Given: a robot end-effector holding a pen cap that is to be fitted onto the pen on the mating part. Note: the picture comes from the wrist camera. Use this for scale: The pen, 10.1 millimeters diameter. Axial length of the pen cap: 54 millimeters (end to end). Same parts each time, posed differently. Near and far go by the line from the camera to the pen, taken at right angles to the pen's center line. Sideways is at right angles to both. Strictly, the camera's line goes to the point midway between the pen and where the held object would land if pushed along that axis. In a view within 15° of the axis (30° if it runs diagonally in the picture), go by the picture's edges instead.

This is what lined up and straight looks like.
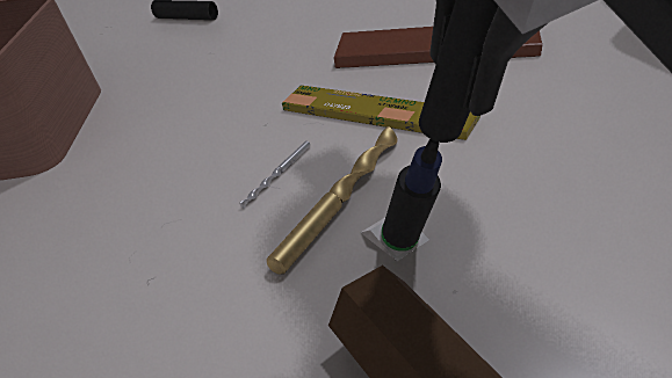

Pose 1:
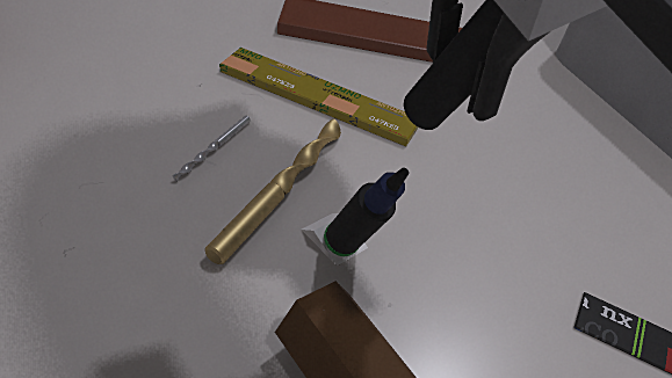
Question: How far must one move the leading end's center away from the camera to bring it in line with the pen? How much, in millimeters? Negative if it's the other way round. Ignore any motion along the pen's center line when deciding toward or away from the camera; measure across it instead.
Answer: -7
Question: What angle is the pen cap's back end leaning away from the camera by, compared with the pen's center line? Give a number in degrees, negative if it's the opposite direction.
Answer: -2
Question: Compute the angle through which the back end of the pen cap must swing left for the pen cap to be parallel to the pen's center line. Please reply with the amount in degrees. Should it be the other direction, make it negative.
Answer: 3
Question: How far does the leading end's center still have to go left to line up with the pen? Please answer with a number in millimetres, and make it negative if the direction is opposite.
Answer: -8
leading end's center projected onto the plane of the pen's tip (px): [397, 141]

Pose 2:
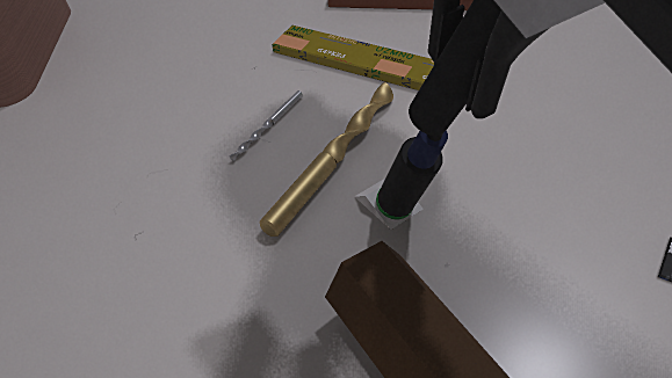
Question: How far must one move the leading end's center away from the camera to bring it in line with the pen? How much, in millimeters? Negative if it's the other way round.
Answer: 4
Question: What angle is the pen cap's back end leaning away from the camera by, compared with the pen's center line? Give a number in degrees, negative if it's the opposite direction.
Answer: 5
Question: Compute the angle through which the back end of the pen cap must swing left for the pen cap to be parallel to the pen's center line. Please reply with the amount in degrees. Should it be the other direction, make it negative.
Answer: 4
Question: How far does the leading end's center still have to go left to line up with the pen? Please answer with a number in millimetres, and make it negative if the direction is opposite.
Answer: -4
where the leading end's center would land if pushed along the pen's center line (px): [426, 120]

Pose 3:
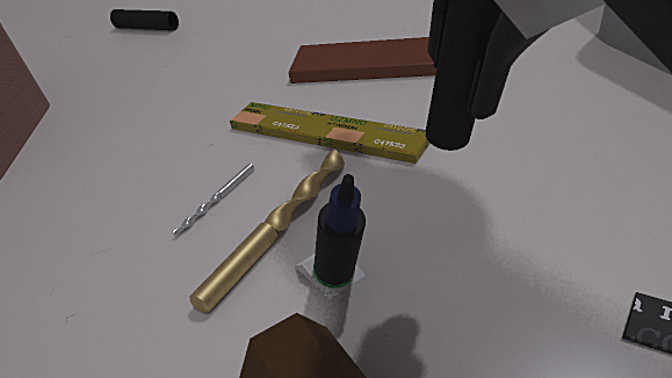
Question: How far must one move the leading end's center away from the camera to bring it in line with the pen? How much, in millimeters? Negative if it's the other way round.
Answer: -22
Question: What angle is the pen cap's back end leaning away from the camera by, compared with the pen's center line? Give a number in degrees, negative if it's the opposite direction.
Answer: 8
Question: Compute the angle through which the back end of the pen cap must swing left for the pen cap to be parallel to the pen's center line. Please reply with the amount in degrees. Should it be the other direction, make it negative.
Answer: -6
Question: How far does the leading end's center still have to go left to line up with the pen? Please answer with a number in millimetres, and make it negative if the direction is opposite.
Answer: 24
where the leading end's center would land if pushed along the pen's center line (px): [444, 143]

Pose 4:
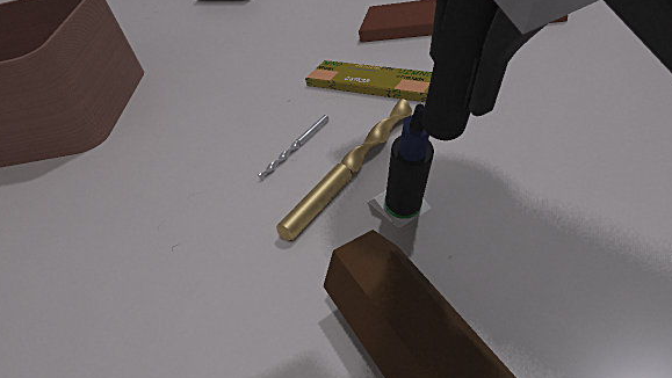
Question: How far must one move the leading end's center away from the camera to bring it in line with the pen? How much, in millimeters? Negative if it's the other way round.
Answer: 10
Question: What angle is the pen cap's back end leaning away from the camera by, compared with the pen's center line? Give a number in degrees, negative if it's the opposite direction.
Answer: -1
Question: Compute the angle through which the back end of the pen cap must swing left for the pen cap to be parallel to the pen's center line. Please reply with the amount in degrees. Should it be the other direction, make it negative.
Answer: 1
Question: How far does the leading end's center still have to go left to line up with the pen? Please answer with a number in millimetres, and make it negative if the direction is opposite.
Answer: 8
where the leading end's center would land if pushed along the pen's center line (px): [439, 138]

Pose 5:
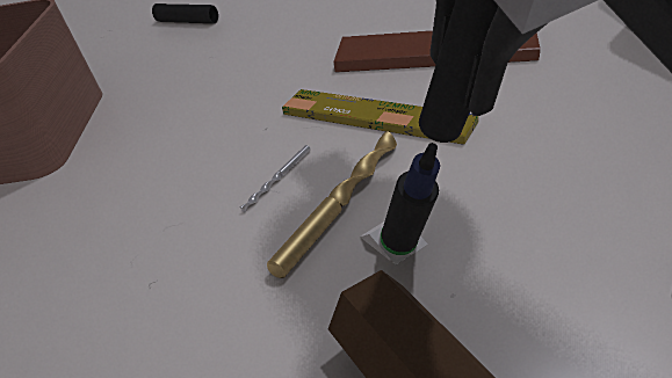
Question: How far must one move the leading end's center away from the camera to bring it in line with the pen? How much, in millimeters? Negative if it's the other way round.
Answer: 0
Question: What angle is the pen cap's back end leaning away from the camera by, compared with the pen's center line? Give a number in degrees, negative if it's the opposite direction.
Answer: 0
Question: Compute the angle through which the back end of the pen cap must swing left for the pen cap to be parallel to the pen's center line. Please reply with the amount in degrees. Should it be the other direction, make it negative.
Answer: 0
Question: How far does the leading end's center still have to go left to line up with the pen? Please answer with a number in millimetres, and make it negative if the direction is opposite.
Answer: 0
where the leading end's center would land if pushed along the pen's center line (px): [432, 146]

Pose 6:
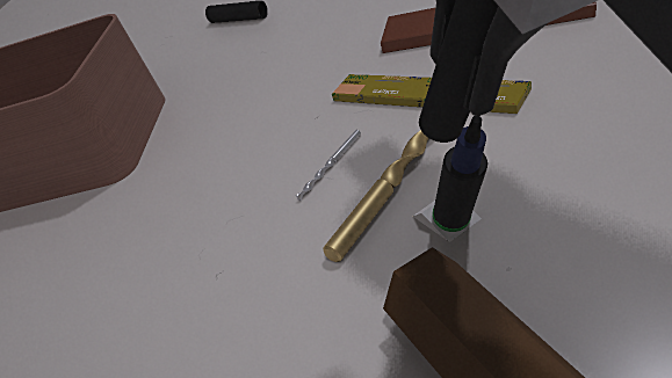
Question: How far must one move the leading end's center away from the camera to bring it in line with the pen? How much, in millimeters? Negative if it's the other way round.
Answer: 9
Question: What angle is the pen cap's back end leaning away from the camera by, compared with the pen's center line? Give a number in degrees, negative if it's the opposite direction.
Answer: 4
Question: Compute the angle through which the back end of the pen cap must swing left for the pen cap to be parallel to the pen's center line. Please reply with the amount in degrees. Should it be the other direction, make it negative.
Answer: 7
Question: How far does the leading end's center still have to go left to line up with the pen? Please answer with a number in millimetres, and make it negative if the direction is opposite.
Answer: -10
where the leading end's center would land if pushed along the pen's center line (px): [438, 136]
